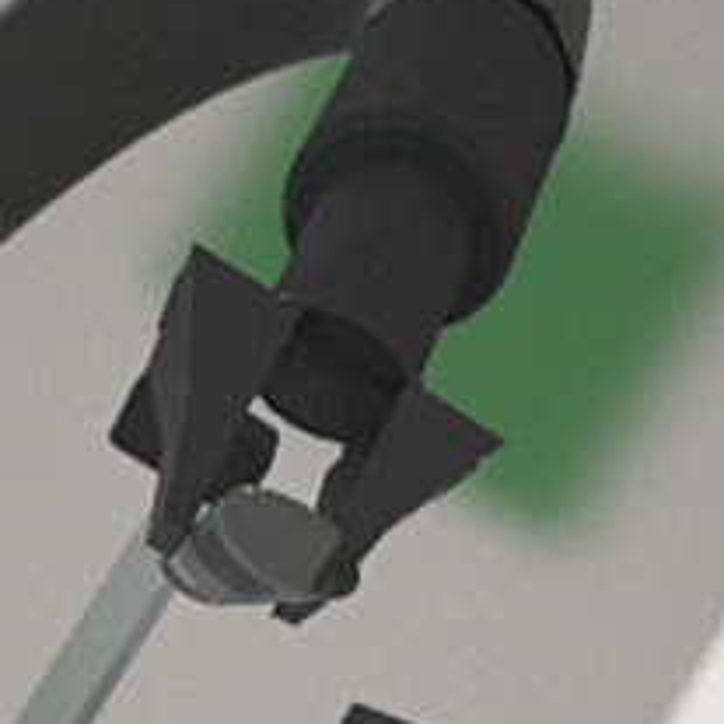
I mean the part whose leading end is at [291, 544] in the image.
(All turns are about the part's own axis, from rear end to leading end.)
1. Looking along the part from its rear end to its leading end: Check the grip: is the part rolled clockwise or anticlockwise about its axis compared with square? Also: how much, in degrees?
anticlockwise, 4 deg
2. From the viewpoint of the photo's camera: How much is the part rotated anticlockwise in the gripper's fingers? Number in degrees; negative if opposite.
-4
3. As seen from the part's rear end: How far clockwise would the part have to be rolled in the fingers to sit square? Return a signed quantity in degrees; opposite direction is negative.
+4
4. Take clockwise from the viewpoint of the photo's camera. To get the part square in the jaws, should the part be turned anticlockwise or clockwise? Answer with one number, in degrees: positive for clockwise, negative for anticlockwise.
-4
